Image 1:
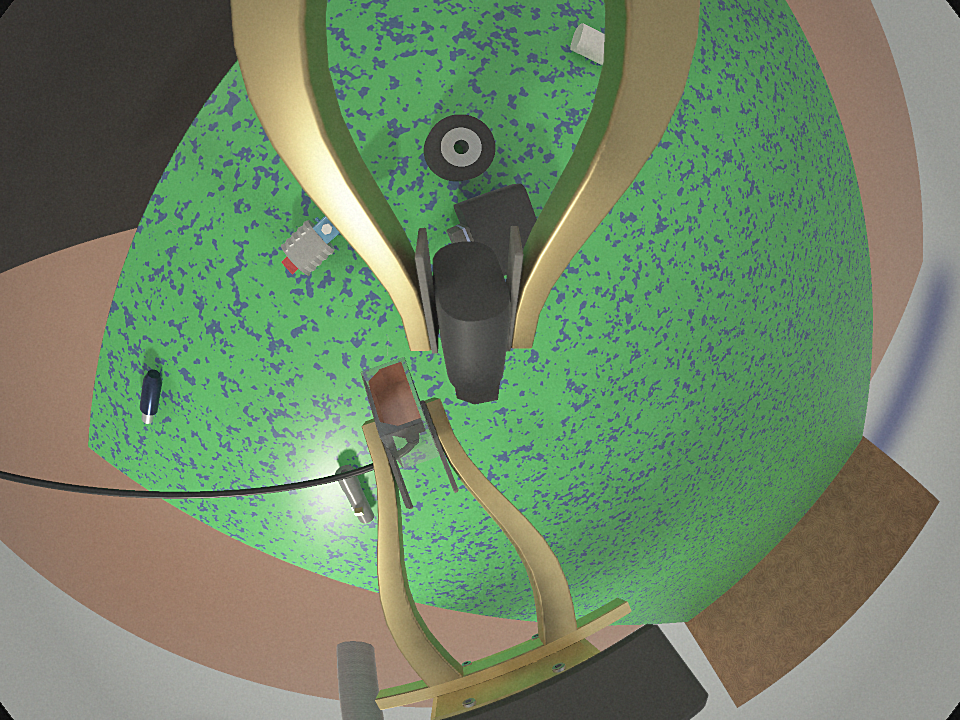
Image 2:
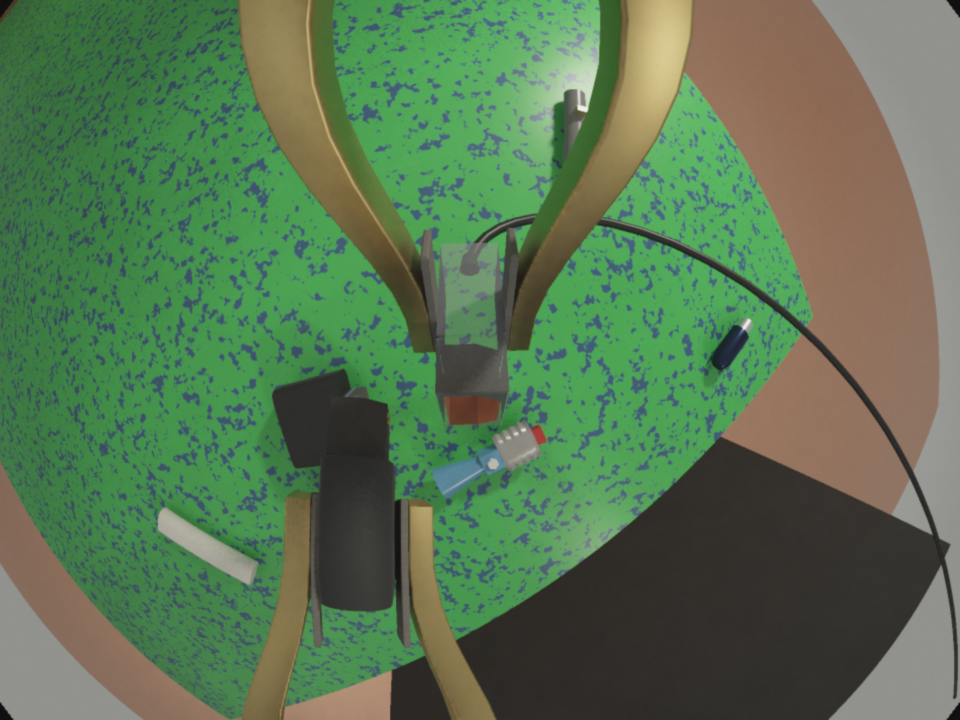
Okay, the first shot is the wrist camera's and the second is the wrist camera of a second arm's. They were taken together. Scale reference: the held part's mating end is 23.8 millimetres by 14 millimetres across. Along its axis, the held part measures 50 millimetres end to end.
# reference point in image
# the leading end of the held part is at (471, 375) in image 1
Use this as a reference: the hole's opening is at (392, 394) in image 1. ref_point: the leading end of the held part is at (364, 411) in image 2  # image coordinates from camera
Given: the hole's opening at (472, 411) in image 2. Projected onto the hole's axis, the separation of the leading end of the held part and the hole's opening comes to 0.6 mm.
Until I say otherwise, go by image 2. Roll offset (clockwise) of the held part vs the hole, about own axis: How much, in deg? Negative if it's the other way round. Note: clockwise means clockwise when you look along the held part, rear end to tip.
+10

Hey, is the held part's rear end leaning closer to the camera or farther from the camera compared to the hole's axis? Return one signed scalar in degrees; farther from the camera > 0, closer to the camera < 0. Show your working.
If it were straight, the held part would be seen about 72° from end-on
It's seen about 74° from end-on
Its rear end leans 74 - 72 = 2° farther from the camera, so its tip points closer to the camera
Answer: +2

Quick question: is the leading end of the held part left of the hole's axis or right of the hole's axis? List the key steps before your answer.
Tip at (364, 411), hole at (472, 411)
Gap along the axis ≈ 0.6 mm
Pushed straight in, it lands at (364, 409)
Its miss has a component of 109.4 px left
Scale that way ≈ 3.66 px/mm
Offset = 109.4 / 3.66 = 29.9 mm
Answer: Left
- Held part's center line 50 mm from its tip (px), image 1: (469, 277)
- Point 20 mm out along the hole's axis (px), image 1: (380, 368)
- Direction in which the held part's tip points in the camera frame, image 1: [-0.01, 0.53, 0.85]
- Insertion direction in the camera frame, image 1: [-0.02, 0.49, 0.87]
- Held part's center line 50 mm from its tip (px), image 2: (359, 597)
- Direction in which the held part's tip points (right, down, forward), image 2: [-0.03, -0.91, 0.41]
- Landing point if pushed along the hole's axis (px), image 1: (471, 375)

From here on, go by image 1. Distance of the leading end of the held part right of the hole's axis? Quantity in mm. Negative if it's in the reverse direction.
+29.9

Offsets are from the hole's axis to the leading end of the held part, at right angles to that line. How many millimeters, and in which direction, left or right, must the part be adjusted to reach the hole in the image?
29.9 mm, left
